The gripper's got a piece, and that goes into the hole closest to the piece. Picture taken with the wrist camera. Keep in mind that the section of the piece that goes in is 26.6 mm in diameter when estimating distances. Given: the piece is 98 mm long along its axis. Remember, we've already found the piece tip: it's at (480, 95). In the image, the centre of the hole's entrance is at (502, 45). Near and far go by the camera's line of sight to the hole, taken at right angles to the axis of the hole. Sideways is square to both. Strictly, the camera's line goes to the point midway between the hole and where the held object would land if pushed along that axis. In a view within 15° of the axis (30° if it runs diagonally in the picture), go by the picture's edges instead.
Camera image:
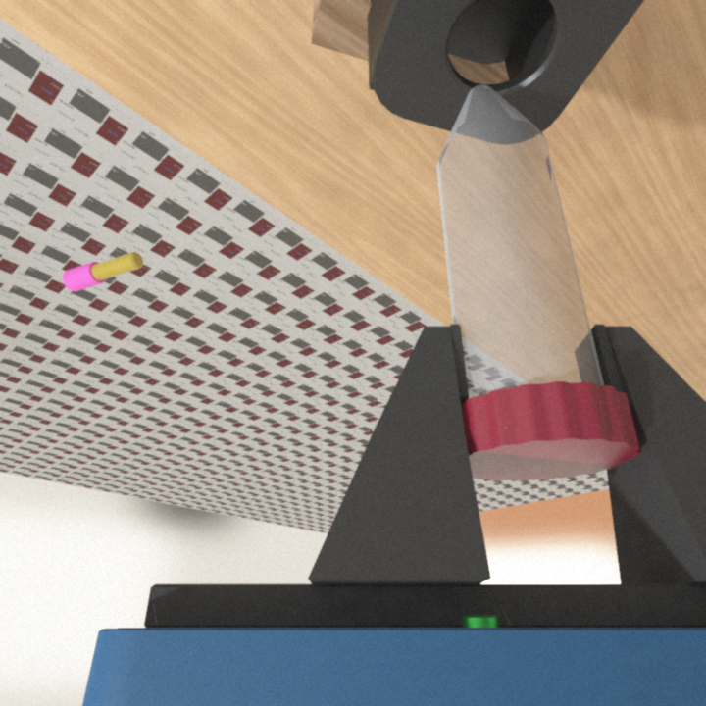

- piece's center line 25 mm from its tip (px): (491, 166)
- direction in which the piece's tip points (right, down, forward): [-0.01, -0.90, 0.43]
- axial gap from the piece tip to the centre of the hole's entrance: 11 mm
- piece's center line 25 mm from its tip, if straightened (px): (492, 160)
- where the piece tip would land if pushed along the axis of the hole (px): (475, 71)

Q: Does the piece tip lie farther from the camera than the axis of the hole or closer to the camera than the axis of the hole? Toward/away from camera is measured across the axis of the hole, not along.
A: farther

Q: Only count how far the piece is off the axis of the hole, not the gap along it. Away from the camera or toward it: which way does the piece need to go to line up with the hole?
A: toward

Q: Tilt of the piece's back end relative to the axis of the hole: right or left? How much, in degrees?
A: 1° left

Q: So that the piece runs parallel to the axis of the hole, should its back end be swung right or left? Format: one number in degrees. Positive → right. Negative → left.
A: 1

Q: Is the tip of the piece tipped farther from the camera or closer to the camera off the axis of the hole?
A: closer

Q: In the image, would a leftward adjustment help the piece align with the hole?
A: No
